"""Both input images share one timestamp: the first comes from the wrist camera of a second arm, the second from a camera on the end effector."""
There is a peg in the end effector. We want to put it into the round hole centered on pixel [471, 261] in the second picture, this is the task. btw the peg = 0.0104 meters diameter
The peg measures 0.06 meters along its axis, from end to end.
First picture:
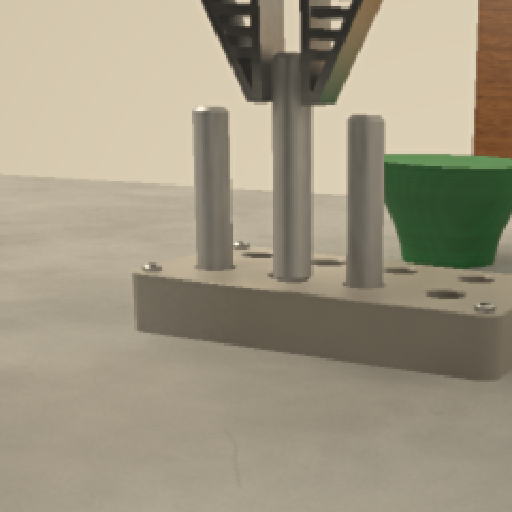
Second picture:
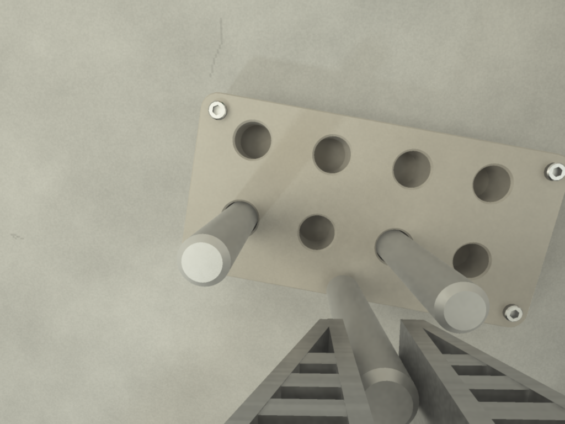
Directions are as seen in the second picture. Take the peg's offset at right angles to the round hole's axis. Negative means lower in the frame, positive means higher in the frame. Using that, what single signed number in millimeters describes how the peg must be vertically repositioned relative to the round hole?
+9.1 mm
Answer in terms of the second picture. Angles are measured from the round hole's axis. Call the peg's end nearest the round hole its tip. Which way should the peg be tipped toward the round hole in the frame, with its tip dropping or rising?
rising
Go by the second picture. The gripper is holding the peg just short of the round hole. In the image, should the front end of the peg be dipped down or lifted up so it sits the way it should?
up
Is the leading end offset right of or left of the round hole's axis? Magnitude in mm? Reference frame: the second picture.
left, 40.8 mm
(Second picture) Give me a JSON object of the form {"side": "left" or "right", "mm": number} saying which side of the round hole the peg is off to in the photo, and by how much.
{"side": "left", "mm": 40.8}
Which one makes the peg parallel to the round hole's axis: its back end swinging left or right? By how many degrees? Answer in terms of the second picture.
right, 2°
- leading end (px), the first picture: (292, 280)
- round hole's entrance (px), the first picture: (445, 293)
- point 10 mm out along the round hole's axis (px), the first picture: (446, 258)
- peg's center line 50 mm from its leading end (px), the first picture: (292, 93)
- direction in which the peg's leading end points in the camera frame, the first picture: [-0.03, 0.99, 0.17]
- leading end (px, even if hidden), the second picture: (342, 290)
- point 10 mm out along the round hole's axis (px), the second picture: (488, 271)
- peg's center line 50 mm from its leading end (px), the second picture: (373, 371)
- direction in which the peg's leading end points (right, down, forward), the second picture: [0.06, -0.07, 1.00]
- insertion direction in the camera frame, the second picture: [0.03, -0.15, 0.99]
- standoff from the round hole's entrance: 2.4 mm
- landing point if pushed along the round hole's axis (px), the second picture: (341, 287)
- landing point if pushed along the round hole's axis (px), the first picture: (292, 289)
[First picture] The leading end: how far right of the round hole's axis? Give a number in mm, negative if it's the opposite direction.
-41.8
